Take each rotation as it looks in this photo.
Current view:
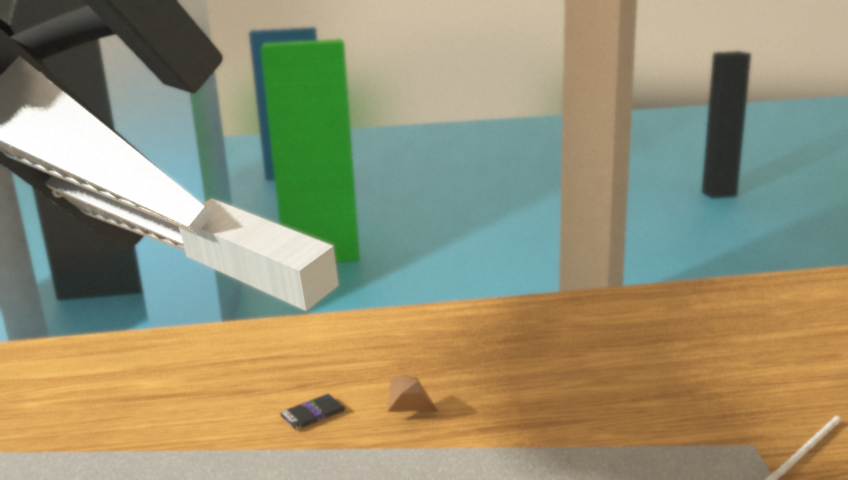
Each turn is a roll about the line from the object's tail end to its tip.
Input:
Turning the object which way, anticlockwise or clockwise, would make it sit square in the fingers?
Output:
Anticlockwise
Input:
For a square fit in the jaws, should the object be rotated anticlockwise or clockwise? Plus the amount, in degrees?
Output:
Anticlockwise, 29°
